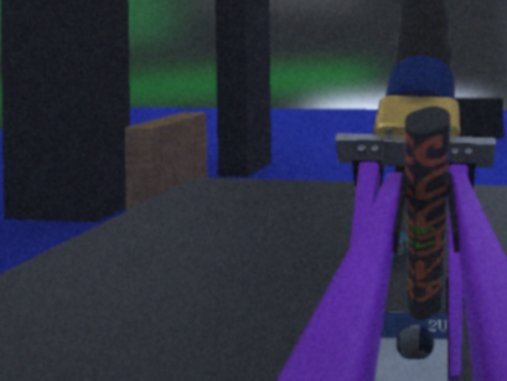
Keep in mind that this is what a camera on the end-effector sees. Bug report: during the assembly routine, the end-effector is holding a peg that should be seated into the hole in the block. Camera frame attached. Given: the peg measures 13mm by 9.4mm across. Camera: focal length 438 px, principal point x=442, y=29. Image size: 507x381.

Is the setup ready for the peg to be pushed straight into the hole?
Not yet. Roll the peg 28° clockwise, as seen from its back end. Move the peg 3.6 mm left and 3.2 mm toward the camera. Then push it straight in.
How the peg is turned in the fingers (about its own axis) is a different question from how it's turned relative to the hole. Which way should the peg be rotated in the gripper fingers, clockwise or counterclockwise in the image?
Clockwise
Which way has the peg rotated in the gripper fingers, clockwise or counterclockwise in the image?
Counterclockwise
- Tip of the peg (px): x=425, y=304
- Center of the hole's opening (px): x=415, y=342
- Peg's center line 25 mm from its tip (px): x=425, y=263
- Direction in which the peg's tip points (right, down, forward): [-0.03, 0.87, 0.49]
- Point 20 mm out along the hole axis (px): x=415, y=314
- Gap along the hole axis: 20.2 mm
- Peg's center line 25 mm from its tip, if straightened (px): x=426, y=263
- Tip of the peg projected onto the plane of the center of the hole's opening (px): x=424, y=333
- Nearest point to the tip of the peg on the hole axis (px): x=415, y=313
